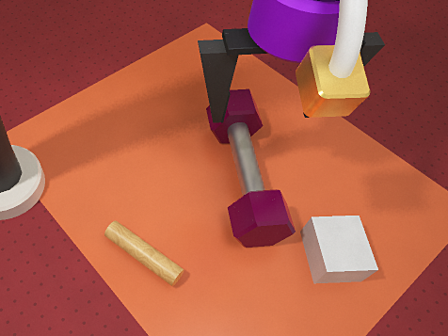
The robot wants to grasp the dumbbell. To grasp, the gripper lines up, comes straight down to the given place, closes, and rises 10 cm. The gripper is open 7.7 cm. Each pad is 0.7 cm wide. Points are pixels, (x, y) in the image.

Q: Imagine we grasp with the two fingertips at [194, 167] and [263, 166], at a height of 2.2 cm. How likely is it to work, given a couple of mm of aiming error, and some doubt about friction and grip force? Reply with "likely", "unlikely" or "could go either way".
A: likely
